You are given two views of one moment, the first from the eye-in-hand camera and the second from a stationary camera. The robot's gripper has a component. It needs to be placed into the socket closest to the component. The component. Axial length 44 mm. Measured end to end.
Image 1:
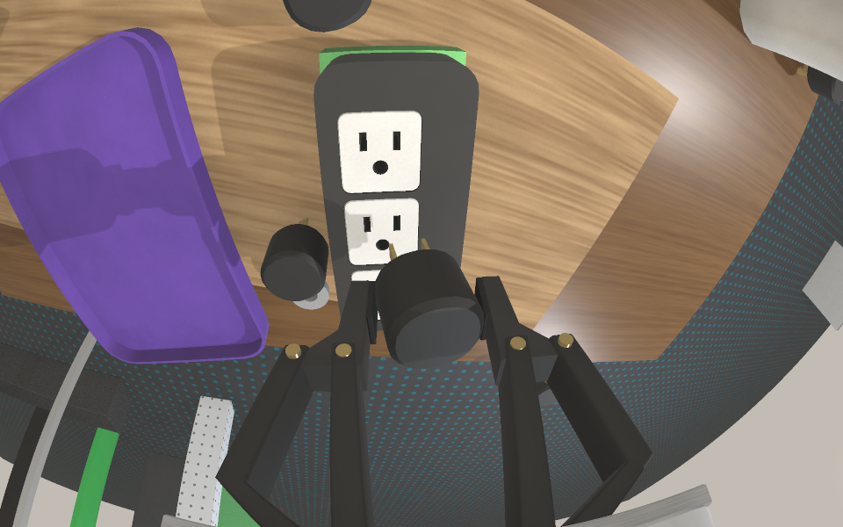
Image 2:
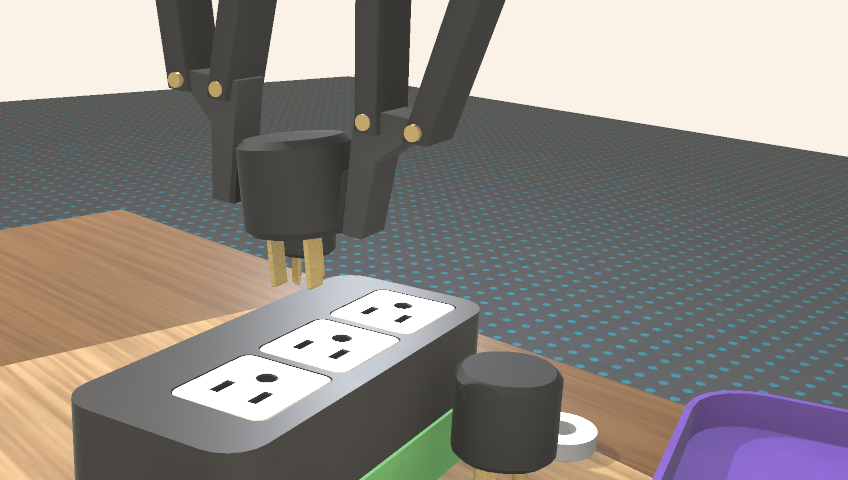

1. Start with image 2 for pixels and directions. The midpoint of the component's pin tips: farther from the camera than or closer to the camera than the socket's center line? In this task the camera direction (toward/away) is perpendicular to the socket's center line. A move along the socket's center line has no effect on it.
farther

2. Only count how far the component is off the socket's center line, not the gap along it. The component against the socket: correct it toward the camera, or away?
toward the camera

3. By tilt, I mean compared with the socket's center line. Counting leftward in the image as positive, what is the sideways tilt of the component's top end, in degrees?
6°

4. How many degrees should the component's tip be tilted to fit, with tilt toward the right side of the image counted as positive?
-6°

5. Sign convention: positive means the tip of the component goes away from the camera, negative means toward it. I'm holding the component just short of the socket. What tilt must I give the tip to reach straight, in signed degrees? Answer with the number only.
5

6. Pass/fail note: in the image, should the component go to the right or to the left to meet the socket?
To the right
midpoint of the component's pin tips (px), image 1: [407, 257]
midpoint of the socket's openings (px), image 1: [382, 233]
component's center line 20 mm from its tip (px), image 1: [419, 290]
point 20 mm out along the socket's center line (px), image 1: [384, 262]
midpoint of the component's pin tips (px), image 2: [306, 281]
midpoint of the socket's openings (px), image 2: [331, 343]
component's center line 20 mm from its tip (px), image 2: [300, 216]
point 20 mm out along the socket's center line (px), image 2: [332, 280]
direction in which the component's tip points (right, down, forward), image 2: [0.07, 0.98, 0.20]
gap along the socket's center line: 17.8 mm
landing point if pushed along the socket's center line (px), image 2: [305, 337]
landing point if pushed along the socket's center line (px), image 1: [403, 232]
